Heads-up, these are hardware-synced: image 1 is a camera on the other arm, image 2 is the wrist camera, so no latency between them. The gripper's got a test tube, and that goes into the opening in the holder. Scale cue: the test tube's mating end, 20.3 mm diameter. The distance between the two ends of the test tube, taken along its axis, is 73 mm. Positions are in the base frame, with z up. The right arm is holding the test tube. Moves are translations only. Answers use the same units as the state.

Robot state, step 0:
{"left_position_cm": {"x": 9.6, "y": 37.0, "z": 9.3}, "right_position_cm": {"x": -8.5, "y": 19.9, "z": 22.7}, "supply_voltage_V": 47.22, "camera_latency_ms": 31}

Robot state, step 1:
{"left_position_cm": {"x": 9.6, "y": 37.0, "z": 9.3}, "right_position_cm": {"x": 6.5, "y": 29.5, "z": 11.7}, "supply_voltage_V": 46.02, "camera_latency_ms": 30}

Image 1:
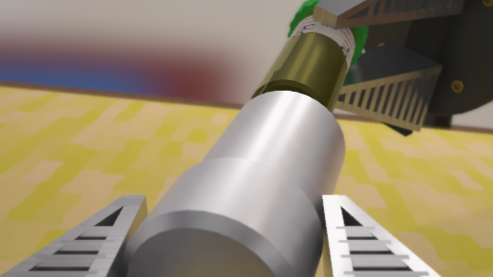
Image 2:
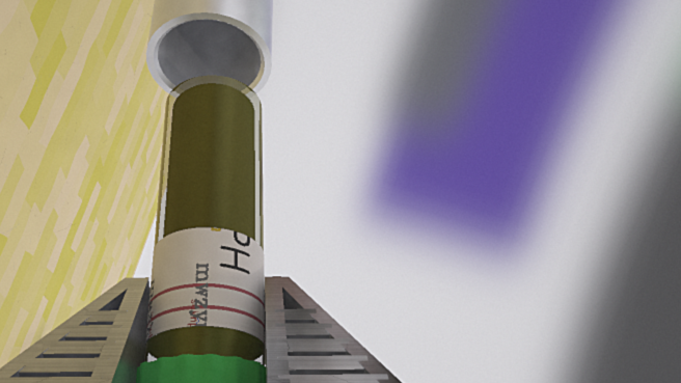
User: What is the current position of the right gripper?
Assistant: {"x": 6.5, "y": 29.5, "z": 11.7}
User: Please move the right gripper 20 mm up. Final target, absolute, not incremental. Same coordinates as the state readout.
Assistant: {"x": 6.5, "y": 29.5, "z": 13.7}
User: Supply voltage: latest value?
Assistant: 46.02 V
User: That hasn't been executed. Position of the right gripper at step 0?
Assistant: {"x": -8.5, "y": 19.9, "z": 22.7}
